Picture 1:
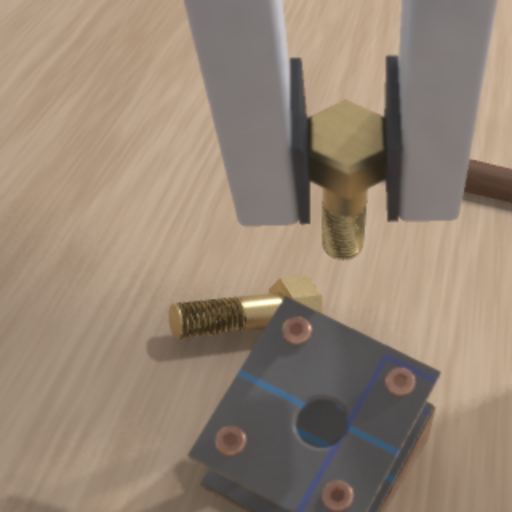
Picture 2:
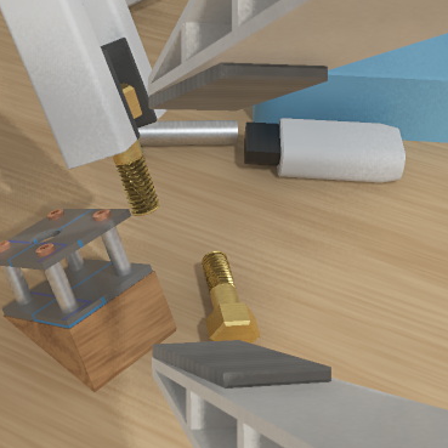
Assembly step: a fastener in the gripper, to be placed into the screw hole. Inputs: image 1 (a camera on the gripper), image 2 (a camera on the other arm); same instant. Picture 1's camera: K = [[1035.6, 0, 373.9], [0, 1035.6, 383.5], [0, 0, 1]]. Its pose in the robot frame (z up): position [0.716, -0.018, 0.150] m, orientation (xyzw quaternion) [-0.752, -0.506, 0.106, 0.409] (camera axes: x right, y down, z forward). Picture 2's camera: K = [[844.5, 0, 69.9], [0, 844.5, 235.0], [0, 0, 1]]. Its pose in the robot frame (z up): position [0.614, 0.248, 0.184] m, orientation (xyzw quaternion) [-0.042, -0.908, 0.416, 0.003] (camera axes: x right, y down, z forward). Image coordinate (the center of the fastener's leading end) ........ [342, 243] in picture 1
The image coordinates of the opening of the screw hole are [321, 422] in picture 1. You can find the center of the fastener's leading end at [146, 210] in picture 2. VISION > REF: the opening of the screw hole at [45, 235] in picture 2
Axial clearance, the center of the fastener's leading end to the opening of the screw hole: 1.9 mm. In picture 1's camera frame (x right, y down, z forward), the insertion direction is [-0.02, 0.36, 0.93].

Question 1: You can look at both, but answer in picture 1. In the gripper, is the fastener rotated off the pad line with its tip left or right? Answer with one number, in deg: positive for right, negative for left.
-3

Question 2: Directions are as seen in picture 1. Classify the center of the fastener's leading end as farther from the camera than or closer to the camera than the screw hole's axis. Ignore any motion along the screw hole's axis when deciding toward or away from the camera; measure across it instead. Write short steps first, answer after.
Picture 1: tip at [342, 243], screw hole at [321, 422]
Picture 2: tip at [146, 210], screw hole at [45, 235]
Let g be the gap along the axis, d the offset away from picture 1's camera, and s the offset to the right in picture 1
s ≈ 4.9 mm
In picture 1 it looks 32.9 mm out along the axis: 0.32 g + 0.95 d - 0.04 s = 32.9
In picture 2 it looks -3.9 mm out along the axis: 0.96 g - 0.14 d - 0.23 s = -3.9
Solving: g = 2.1 mm, d = 34.1 mm
Answer: farther

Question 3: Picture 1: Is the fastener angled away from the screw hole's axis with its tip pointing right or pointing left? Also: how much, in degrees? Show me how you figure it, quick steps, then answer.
Tip at [342, 243]
30 mm back along its center line: [346, 143]
If it were straight, that would be at [342, 151]
The difference has a component of 5.3 px right
At about 6.29 px/mm, that's 5.3 / 6.29 = 0.8 mm
Its back end leans asin(0.8 / 30) = 2° that way, so its tip points left
Answer: left, 2°

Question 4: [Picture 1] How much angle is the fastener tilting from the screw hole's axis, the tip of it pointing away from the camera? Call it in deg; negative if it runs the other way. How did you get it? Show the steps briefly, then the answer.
Tip at [342, 243]
30 mm back along its center line: [346, 143]
If it were straight, that would be at [342, 151]
The difference has a component of 8.2 px farther from the camera
At about 5.37 px/mm, that's 8.2 / 5.37 = 1.5 mm
Its back end leans asin(1.5 / 30) = 3° that way, so its tip points closer to the camera
Answer: -3
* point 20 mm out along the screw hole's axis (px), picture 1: [318, 381]
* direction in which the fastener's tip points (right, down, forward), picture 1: [-0.05, 0.40, 0.91]
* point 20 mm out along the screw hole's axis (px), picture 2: [18, 172]
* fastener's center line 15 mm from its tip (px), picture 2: [128, 157]
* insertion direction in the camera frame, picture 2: [0.36, 0.89, 0.28]
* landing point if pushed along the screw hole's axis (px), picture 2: [148, 216]
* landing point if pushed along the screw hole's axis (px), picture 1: [342, 248]
